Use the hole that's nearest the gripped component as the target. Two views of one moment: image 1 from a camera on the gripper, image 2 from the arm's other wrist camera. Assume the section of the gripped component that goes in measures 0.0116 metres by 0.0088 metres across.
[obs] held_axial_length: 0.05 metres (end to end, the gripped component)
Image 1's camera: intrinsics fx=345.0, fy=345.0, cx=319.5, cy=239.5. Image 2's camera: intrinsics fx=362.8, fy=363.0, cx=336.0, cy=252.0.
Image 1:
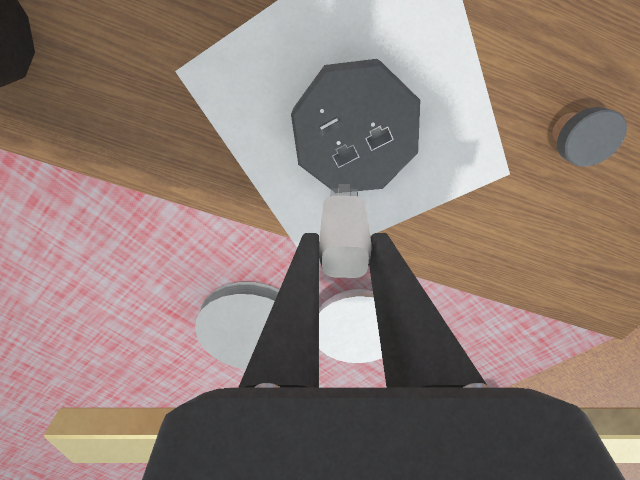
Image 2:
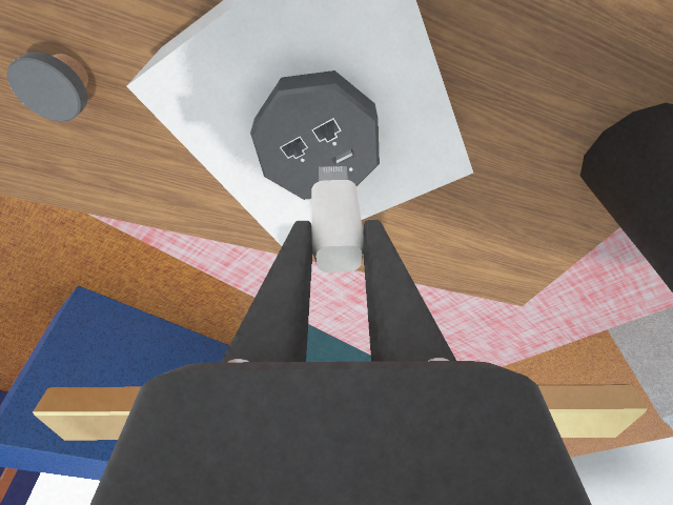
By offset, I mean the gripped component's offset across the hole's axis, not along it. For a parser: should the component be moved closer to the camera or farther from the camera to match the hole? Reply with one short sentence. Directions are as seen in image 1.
It should be moved closer to the camera.
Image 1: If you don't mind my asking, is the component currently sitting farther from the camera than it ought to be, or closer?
farther
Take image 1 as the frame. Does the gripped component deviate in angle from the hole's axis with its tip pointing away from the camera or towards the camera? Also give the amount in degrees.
1° towards
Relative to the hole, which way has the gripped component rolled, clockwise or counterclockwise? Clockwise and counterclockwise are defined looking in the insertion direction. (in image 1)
clockwise
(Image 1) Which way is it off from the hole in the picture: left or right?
Left
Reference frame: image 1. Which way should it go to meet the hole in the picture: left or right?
Right
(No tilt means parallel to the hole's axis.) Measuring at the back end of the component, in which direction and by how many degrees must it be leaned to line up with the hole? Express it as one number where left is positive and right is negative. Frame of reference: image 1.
-2°
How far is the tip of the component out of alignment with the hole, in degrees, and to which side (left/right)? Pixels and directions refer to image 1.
2 degrees, right
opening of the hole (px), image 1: (345, 156)
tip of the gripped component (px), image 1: (343, 195)
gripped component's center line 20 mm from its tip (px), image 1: (344, 217)
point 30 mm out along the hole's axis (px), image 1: (348, 177)
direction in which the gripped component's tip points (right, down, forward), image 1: [0.05, -0.54, 0.84]
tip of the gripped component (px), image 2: (332, 173)
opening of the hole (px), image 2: (326, 130)
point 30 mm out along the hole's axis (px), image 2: (326, 163)
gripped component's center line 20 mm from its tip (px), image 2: (334, 202)
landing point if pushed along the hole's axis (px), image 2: (331, 123)
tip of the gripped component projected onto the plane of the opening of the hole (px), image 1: (340, 162)
